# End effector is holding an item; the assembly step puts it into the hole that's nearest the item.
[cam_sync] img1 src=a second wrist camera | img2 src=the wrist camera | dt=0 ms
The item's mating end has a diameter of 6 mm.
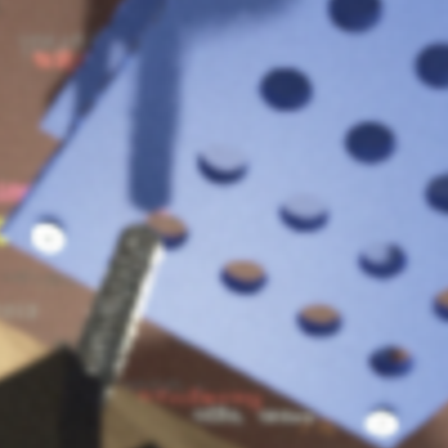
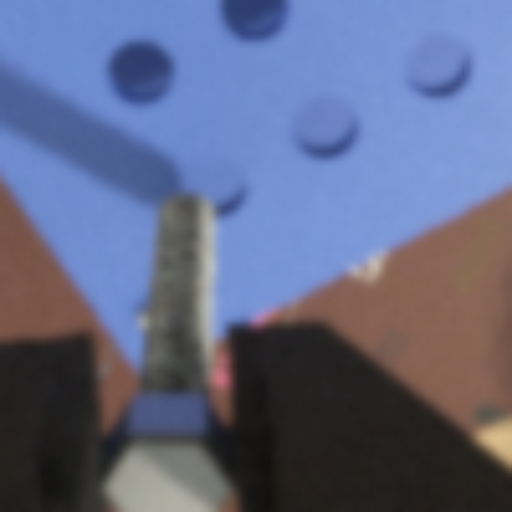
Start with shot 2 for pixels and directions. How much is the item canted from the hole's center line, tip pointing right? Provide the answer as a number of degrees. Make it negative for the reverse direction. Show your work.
Tip at (186, 216)
30 mm back along its center line: (174, 386)
If it were straight, that would be at (188, 367)
The difference has a component of 14.6 px left
At about 12.34 px/mm, that's 14.6 / 12.34 = 1.2 mm
Its tail end leans asin(1.2 / 30) = 2° that way, so its tip points right
Answer: 2
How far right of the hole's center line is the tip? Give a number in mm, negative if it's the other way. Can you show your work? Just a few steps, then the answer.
Tip at (186, 216), hole at (214, 188)
Gap along the axis ≈ 3.9 mm
Pushed straight in, it lands at (186, 200)
Its miss has a component of 28.4 px left
Scale that way ≈ 9.91 px/mm
Offset = 28.4 / 9.91 = 2.9 mm
Answer: -2.9
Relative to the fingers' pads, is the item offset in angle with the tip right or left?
right
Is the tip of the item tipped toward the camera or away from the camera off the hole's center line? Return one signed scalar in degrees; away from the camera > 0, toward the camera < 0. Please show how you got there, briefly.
If it were straight, the item would be seen about 24° from end-on
It's seen about 27° from end-on
Its tail end leans 27 - 24 = 3° away from the camera, so its tip points toward the camera
Answer: -3
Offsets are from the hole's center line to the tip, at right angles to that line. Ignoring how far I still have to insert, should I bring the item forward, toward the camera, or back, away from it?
I should bring it forward.
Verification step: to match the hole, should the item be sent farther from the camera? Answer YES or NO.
NO
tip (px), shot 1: (141, 238)
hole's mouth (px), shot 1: (164, 232)
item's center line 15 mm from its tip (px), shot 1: (112, 315)
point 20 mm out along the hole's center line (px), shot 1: (140, 336)
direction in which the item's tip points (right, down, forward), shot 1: [0.25, -0.63, 0.73]
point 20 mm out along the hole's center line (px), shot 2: (219, 276)
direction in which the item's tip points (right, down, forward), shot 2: [0.04, -0.50, 0.86]
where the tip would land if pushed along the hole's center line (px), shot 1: (145, 219)
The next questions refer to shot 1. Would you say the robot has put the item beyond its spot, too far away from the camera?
No
